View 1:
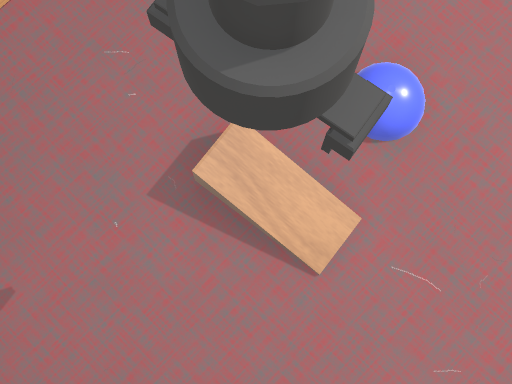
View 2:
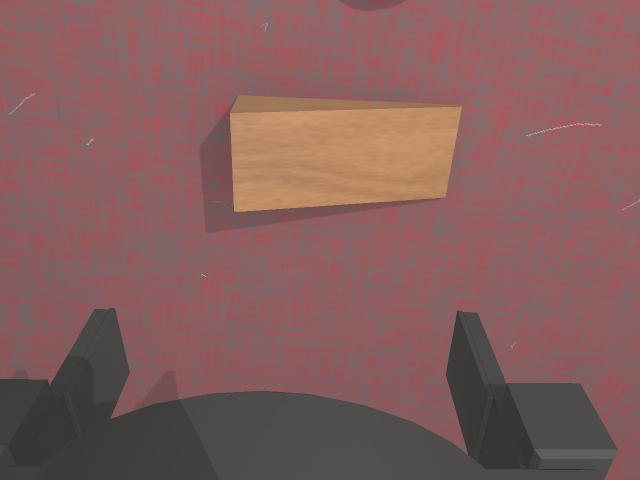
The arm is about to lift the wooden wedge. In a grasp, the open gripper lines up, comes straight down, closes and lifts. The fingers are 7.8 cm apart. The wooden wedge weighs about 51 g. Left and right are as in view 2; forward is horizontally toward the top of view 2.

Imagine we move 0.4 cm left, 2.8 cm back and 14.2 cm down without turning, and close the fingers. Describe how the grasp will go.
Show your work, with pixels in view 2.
Open fingertips: (216, 192) and (374, 193)
Their height above the table: 2.0 cm
Way in: clear.
The fingers overlap it by 0.9 cm from their tips.
They meet a corner or a slope.
That's too steep for friction to hold.
Answer: It slips out of the fingers as they lift.

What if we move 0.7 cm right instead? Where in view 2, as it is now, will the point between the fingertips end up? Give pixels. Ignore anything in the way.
(315, 342)

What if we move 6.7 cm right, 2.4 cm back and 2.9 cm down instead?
(510, 339)
